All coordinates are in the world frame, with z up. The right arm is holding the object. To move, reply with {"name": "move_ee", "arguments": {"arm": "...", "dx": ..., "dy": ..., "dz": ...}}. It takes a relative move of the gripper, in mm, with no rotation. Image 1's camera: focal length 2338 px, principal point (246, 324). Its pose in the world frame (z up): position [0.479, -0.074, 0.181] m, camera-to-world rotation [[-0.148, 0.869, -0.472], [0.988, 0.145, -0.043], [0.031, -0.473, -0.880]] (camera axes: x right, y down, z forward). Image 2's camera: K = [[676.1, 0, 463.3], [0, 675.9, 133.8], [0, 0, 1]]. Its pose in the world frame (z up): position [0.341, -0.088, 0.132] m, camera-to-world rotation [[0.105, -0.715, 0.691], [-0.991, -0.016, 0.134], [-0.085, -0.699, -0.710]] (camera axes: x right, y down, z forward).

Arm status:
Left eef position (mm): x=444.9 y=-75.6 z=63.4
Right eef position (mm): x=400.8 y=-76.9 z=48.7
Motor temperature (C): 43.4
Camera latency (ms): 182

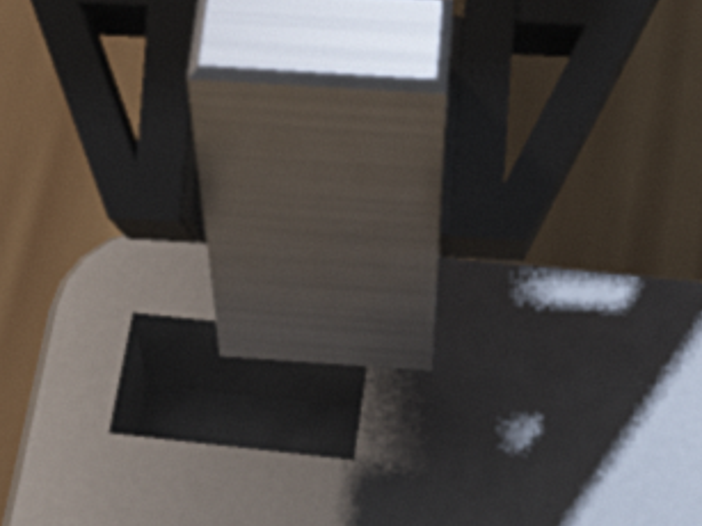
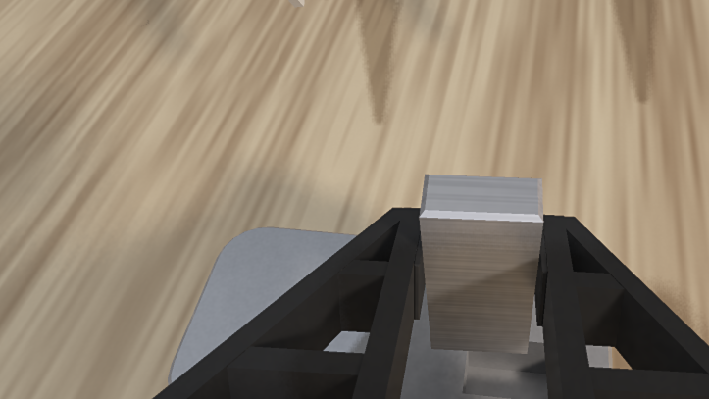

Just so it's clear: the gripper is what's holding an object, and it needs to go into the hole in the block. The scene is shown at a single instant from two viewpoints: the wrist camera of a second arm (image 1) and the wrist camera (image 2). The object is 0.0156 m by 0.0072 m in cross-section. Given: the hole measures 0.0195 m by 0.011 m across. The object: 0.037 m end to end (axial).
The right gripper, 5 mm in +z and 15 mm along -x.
{"name": "move_ee", "arguments": {"arm": "right", "dx": -15.0, "dy": 0.0, "dz": 5.0}}
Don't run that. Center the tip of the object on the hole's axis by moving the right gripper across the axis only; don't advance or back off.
{"name": "move_ee", "arguments": {"arm": "right", "dx": -0.1, "dy": -7.4, "dz": -0.7}}
